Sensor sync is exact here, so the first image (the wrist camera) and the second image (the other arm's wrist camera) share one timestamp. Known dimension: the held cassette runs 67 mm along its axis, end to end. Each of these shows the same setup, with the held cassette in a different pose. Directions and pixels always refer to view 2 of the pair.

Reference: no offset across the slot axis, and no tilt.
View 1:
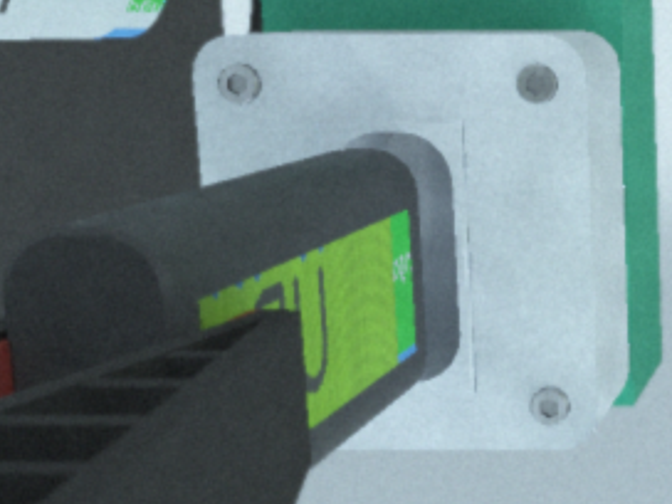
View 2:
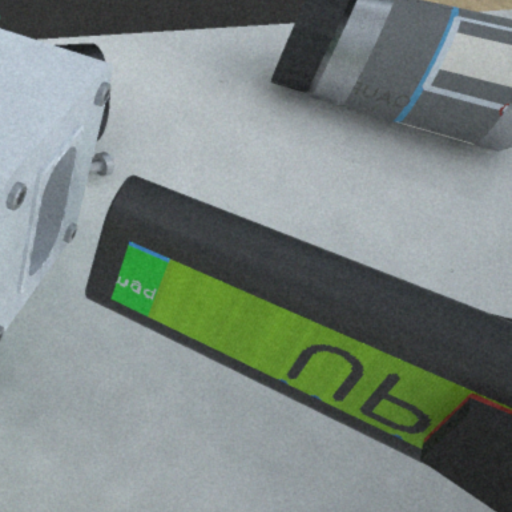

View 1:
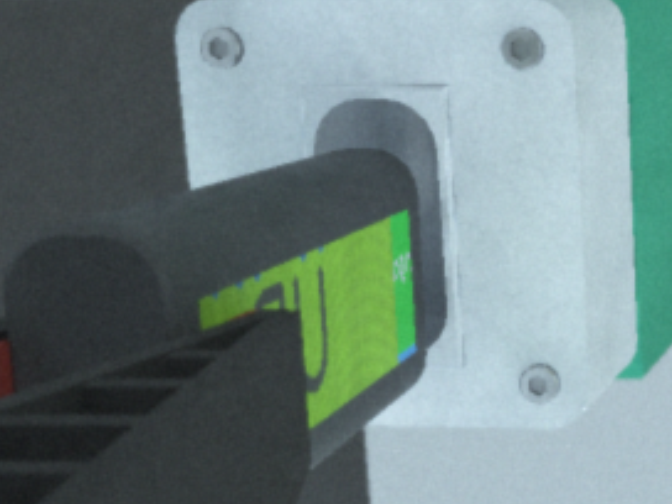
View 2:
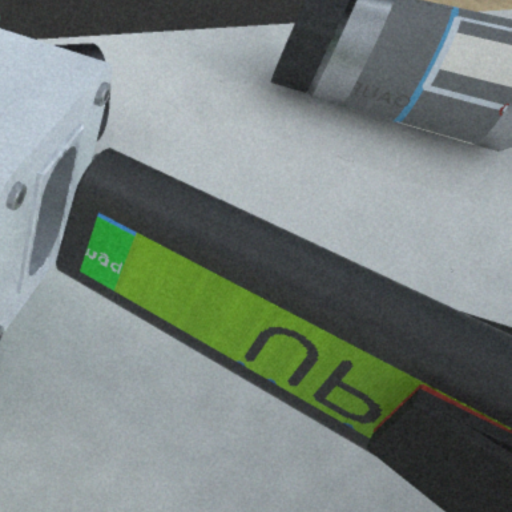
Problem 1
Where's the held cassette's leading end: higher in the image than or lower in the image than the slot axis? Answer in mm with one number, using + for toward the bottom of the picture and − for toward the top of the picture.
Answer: -3
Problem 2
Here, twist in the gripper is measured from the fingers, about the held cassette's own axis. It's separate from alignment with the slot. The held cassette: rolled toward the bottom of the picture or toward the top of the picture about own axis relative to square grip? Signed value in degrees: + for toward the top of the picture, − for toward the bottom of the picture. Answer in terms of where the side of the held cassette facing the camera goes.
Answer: 0

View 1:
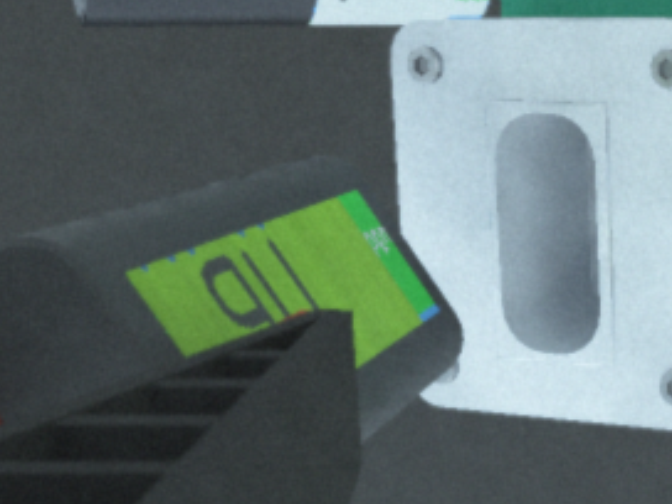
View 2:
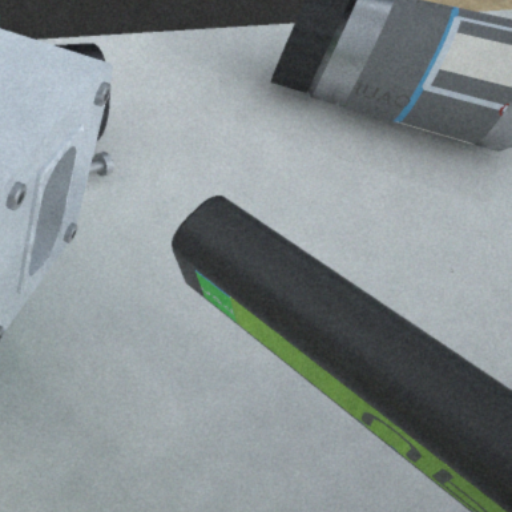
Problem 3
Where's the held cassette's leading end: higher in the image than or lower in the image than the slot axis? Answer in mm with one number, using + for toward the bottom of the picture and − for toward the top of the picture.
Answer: -6
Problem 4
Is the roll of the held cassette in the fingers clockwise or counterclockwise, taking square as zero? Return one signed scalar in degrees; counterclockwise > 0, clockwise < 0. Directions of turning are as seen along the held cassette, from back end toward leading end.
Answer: +32

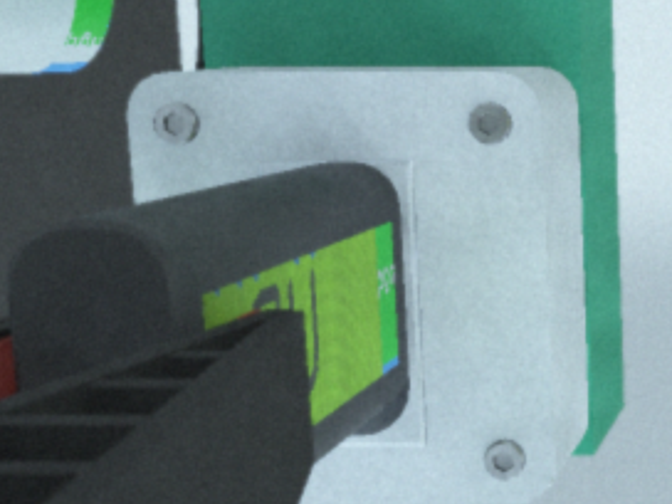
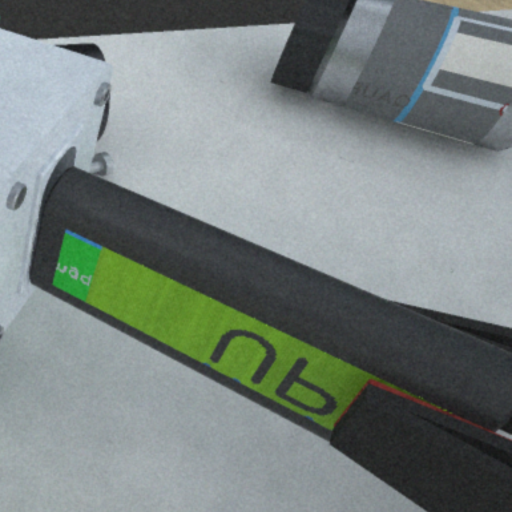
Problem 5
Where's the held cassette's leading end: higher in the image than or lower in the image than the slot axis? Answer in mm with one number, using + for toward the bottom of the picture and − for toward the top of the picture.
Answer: +2
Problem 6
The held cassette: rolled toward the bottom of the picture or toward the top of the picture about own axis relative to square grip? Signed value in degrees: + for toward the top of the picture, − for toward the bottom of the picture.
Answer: 0

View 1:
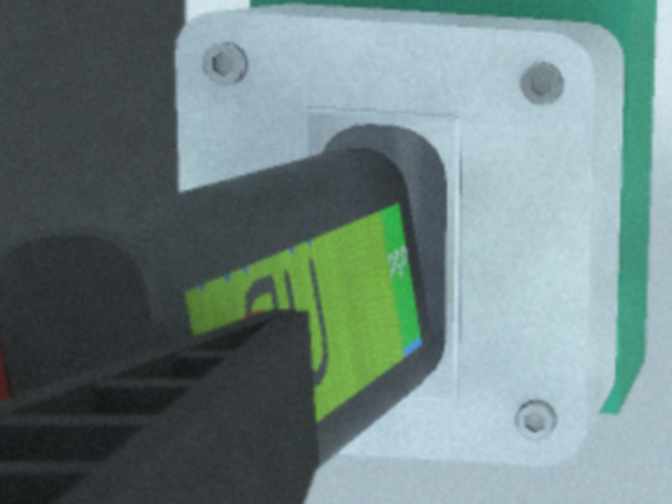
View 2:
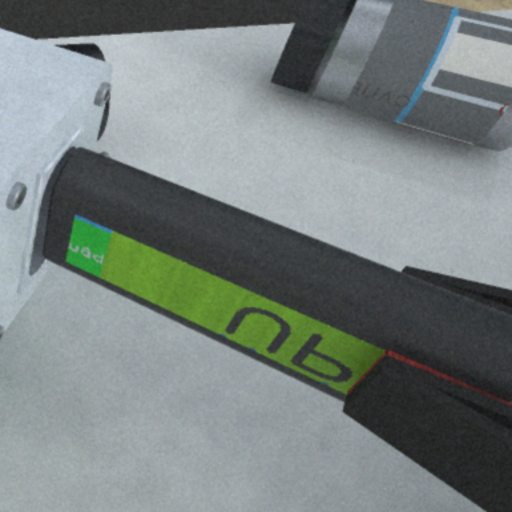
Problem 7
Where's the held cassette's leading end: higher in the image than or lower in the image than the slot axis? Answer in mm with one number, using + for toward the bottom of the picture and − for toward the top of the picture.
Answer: -2
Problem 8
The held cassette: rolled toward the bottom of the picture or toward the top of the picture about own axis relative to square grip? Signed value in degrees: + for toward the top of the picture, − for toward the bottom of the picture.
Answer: -6
